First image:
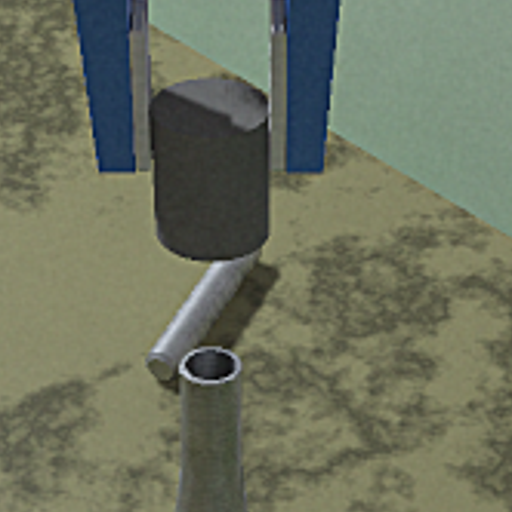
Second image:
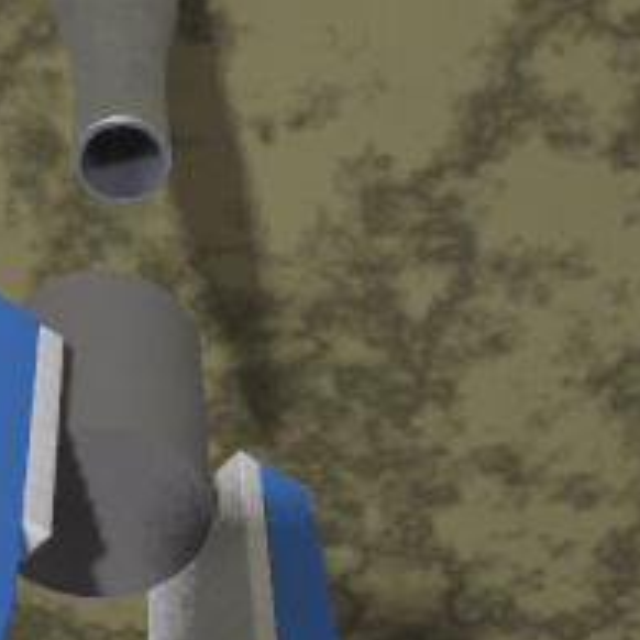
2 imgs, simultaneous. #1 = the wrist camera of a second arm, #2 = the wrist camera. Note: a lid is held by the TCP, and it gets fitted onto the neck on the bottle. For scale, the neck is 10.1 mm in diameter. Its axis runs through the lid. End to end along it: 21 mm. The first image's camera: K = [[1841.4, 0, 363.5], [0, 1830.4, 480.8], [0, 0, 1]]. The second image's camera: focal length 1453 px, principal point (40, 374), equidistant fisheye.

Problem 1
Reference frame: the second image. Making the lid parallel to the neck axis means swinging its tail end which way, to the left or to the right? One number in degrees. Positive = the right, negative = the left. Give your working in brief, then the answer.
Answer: Leading end at (101, 352)
20 mm back along its center line: (97, 508)
If it were straight, that would be at (101, 509)
The difference has a component of 4.4 px to the left
At about 13.44 px/mm, that's 4.4 / 13.44 = 0.3 mm
Its tail end leans asin(0.3 / 20) = 1° that way, so its leading end points to the right
Final answer: 1
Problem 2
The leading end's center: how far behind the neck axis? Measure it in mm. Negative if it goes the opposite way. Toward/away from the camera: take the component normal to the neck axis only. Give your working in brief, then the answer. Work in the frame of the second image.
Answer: The second image: leading end at (101, 352), neck at (121, 162)
The first image: leading end at (212, 231), neck at (210, 365)
Let g be the gap along the axis, d the offset away from the second image's camera, and s the offset to the right in the second image
s ≈ -2.2 mm
In the second image it looks 16.1 mm out along the axis: 0.47 g + 0.88 d + 0.01 s = 16.1
In the first image it looks 20.0 mm out along the axis: 0.8 g - 0.47 d + 0.37 s = 20.0
Solving: g = 28.0 mm, d = 3.4 mm
Final answer: 3.4
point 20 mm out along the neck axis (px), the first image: (210, 260)
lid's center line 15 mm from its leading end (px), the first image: (211, 143)
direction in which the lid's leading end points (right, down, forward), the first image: [-0.03, 0.76, 0.65]
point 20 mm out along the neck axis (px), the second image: (125, 269)
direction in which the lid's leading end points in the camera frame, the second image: [0.05, -0.59, 0.81]
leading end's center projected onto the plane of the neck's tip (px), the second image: (101, 192)
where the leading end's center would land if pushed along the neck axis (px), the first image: (213, 380)
